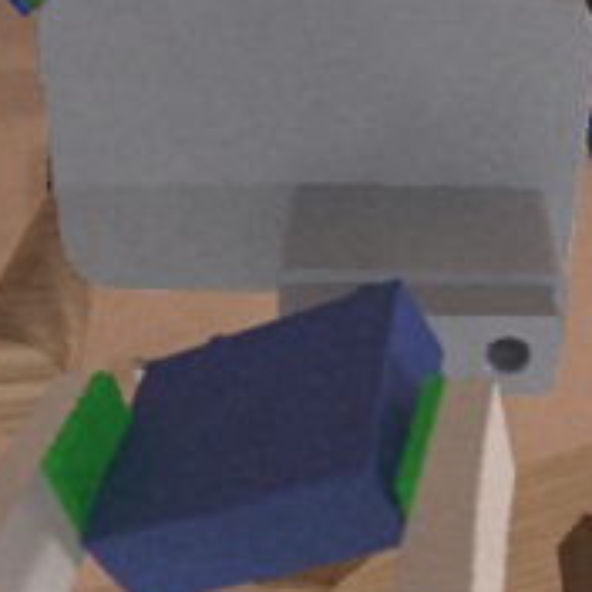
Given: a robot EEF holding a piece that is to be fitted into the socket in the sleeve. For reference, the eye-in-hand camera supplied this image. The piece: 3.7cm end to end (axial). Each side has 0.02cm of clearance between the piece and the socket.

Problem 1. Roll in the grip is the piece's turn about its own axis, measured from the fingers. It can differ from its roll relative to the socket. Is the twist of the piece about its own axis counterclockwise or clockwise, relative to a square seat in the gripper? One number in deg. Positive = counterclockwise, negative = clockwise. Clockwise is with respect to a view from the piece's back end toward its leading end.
15
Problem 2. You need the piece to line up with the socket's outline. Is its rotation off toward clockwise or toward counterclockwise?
It's off toward counterclockwise.
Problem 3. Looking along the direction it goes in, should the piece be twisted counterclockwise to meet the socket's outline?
No.
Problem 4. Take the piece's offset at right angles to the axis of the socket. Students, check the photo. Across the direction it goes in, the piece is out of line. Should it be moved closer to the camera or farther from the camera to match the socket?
Farther
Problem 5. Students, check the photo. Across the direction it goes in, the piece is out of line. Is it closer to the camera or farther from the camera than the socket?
Closer
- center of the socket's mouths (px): [424, 356]
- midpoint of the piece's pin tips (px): [299, 324]
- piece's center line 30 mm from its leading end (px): [253, 497]
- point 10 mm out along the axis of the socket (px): [427, 405]
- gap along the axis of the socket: 3 mm
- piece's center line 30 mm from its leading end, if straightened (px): [285, 494]
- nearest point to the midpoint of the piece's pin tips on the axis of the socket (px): [424, 368]
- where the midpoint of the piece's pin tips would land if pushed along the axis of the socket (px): [300, 312]
